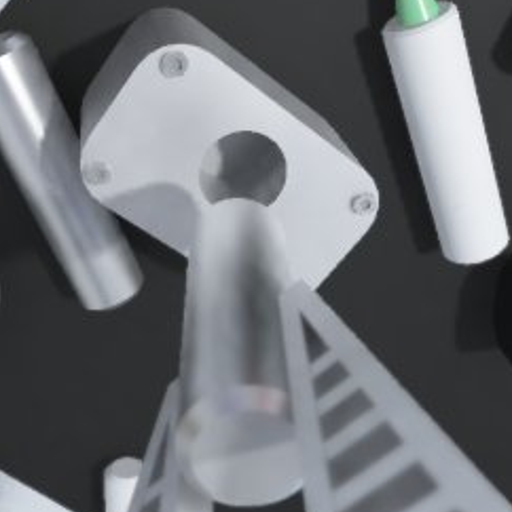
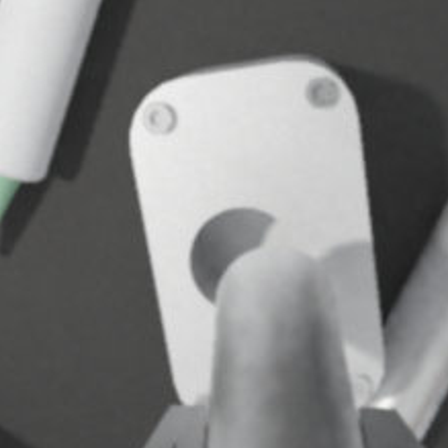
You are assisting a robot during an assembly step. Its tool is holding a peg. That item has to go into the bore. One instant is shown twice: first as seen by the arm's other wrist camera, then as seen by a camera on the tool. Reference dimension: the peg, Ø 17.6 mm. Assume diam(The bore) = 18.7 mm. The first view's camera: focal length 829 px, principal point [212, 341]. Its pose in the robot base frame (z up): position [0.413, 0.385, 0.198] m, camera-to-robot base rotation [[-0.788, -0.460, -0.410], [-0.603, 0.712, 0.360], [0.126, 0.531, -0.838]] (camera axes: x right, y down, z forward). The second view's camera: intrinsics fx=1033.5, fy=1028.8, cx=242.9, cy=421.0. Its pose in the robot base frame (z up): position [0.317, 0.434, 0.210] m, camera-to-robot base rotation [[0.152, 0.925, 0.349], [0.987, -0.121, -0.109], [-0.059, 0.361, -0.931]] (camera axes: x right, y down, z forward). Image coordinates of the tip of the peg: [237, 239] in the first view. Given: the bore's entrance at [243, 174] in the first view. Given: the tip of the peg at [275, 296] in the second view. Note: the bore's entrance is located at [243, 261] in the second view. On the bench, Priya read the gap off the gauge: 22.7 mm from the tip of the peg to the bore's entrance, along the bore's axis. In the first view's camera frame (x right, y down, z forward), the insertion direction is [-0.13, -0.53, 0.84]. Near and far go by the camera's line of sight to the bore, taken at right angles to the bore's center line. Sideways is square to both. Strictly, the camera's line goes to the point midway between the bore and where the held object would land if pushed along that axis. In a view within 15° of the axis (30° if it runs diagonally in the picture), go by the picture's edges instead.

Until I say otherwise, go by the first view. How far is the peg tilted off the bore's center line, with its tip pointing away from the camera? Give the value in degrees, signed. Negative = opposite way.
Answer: +6
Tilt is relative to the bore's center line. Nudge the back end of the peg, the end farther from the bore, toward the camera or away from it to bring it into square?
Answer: Away from it
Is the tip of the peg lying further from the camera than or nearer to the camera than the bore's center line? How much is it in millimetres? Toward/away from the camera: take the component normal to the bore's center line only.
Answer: 2.1 mm further
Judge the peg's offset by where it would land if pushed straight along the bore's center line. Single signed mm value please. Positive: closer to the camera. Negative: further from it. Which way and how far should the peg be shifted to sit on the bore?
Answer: 2.1
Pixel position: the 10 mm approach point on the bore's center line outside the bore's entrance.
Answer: [251, 192]
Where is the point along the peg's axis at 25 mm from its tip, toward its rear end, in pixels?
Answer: [240, 297]
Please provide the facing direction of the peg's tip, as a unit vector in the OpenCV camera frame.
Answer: [0.01, -0.48, 0.88]
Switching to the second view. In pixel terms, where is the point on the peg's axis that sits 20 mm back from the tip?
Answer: [278, 353]
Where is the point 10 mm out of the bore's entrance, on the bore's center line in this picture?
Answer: [239, 274]
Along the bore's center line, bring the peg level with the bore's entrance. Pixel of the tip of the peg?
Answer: [279, 264]
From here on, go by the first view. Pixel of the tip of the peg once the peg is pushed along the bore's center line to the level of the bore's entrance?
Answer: [220, 193]
